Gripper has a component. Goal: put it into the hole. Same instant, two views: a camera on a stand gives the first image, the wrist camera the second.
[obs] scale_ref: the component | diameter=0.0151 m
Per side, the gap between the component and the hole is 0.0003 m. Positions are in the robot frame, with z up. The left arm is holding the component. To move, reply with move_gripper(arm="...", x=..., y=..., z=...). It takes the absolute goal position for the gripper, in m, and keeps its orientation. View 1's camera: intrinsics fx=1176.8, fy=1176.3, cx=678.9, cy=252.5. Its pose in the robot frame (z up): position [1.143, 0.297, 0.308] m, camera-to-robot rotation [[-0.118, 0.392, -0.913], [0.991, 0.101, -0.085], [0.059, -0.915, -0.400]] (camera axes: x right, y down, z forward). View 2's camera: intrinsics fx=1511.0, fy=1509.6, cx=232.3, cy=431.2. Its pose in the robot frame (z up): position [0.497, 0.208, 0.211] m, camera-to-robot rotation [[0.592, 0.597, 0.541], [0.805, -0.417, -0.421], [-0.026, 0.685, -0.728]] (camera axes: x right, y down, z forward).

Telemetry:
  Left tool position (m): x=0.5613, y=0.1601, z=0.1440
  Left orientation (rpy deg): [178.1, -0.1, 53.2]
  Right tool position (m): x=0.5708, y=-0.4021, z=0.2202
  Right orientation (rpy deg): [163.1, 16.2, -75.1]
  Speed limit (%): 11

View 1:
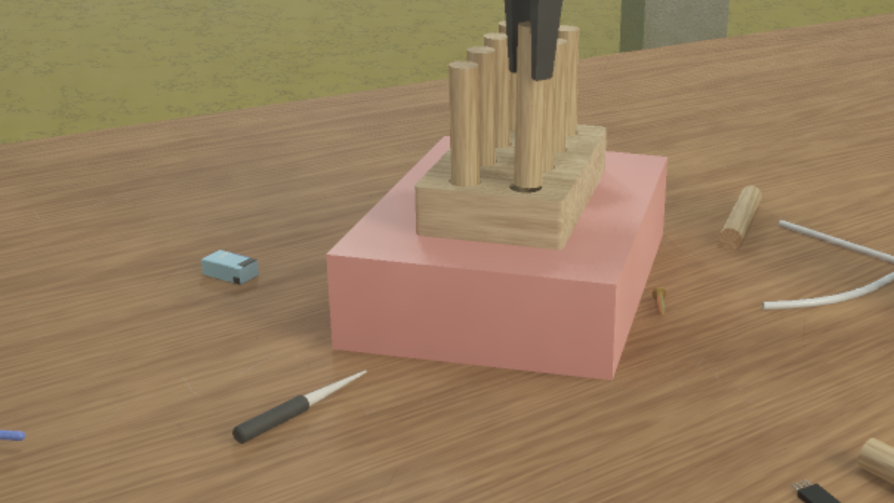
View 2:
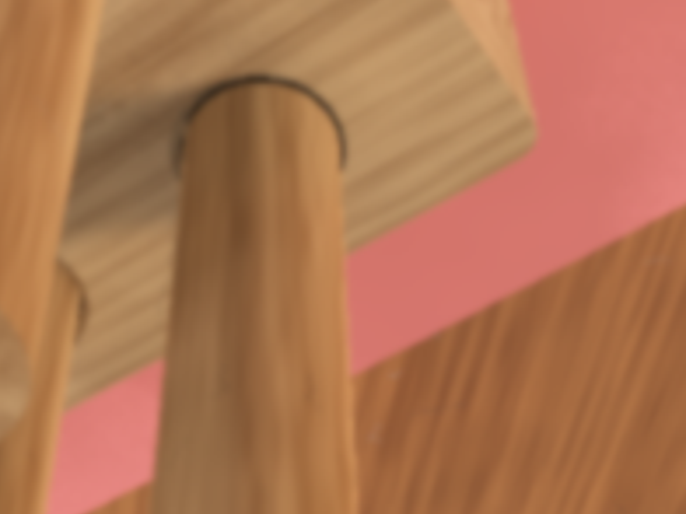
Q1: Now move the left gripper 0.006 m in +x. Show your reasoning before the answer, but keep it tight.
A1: Now at x=0.5613, y=0.1601, z=0.1440
Move by x=0.0060, y=0.0000, z=0.0000
x: 0.5613 + 0.0060 = 0.5673
y: 0.1601 + 0.0000 = 0.1601
z: 0.1440 + 0.0000 = 0.1440
=> move_gripper(arm="left", x=0.5673, y=0.1601, z=0.1440)
